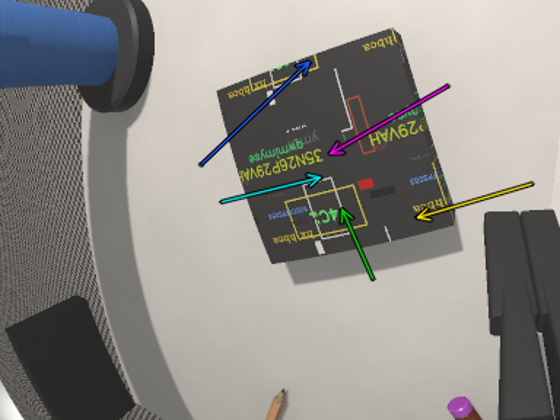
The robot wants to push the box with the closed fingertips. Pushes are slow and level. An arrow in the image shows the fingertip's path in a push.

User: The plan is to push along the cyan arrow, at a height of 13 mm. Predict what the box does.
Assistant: It slides, and turns counterclockwise by about 15° (seen from above).
